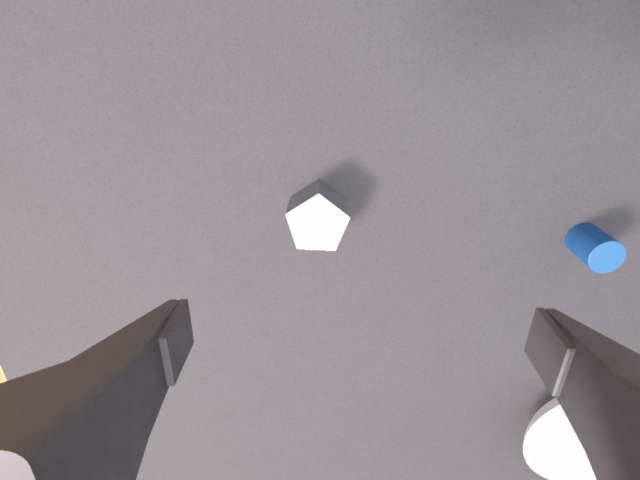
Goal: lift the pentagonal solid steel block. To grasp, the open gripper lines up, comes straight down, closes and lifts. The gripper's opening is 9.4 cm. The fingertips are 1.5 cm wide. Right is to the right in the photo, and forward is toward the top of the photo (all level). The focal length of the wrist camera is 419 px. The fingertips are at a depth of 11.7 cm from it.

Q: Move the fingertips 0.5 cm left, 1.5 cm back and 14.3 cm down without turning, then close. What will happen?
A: It's held firmly, and lifts cleanly.

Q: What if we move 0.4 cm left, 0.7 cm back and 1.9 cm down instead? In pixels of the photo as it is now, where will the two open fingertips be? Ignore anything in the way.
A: (199, 302) and (487, 309)

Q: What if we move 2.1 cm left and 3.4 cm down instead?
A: (161, 260) and (426, 266)

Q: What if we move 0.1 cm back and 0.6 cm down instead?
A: (197, 312) and (519, 320)

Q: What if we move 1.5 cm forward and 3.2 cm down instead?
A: (214, 226) and (497, 232)

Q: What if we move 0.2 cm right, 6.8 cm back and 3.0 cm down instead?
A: (239, 411) and (466, 417)

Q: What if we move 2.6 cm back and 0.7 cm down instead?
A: (208, 372) and (502, 380)
